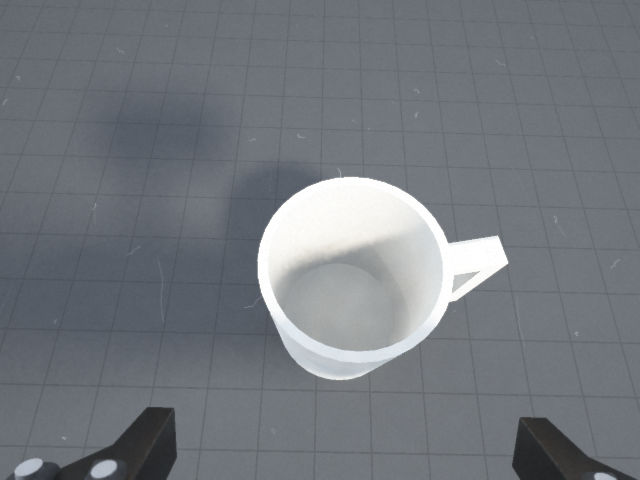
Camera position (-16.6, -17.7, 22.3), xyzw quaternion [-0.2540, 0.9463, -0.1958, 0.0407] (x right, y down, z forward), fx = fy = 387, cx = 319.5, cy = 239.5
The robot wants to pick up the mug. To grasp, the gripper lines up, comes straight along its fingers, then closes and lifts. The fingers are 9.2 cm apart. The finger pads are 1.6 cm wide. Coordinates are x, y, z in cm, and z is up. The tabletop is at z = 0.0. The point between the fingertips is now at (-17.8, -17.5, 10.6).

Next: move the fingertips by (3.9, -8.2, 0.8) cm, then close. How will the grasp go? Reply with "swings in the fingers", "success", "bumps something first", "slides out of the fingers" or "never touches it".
never touches it
